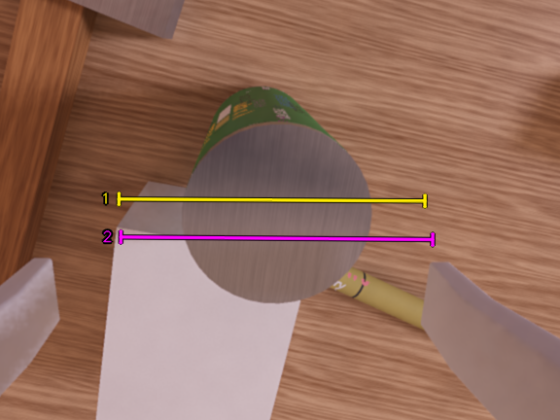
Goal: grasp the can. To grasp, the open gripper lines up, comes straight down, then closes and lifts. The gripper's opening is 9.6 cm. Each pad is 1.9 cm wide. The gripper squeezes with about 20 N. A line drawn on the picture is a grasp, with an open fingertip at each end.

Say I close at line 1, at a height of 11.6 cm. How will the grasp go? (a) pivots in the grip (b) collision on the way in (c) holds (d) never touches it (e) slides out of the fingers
c
